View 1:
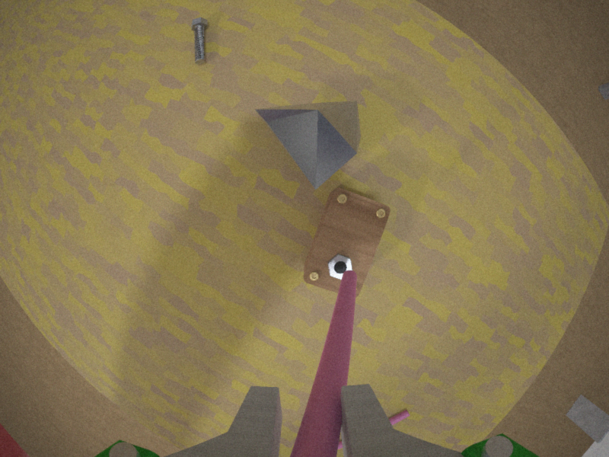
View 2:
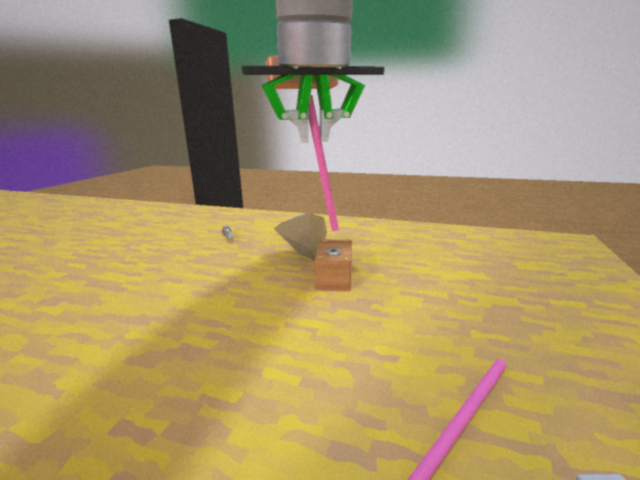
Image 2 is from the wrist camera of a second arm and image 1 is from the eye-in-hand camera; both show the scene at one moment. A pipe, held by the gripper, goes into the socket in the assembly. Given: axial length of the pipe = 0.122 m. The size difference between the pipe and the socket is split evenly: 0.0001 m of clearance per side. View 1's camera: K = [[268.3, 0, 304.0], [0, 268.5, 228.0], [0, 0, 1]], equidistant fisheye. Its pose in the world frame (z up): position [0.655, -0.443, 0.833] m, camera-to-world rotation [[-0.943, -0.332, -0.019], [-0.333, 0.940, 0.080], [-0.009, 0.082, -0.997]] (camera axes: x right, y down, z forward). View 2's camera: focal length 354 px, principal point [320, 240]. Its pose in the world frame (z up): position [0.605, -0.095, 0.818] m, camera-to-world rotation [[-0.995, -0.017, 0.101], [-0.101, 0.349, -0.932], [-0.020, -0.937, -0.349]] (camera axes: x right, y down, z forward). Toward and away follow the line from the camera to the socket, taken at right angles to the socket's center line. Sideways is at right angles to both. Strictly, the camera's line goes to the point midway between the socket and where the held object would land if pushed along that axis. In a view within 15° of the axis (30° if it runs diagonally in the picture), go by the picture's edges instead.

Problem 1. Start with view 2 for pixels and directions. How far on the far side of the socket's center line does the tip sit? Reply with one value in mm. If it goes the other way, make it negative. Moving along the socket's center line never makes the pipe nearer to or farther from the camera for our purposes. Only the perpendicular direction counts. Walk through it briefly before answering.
View 2: tip at [335, 229], socket at [333, 250]
View 1: tip at [349, 277], socket at [340, 267]
Let g be the gap along the axis, d the offset away from view 2's camera, and s the offset to the right in view 2
s ≈ 1.7 mm
In view 2 it looks 20.2 mm out along the axis: 0.93 g + 0.38 d = 20.2
In view 1 it looks 6.2 mm out along the axis: 0.26 g - 0.69 d + 0.68 s = 6.2
Solving: g = 21.4 mm, d = 0.8 mm
Answer: 0.8
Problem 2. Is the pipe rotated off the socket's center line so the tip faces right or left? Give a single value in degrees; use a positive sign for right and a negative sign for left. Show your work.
Tip at [335, 229]
50 mm back along its center line: [325, 180]
If it were straight, that would be at [335, 177]
The difference has a component of 9.8 px left
At about 1.1 px/mm, that's 9.8 / 1.1 = 8.9 mm
Its rear end leans asin(8.9 / 50) = 10° that way, so its tip points right
Answer: 10
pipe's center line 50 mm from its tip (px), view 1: [341, 325]
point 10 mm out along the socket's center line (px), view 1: [342, 271]
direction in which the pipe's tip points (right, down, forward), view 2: [0.20, 0.88, 0.43]
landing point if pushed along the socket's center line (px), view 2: [335, 250]
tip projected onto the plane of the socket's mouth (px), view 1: [343, 267]
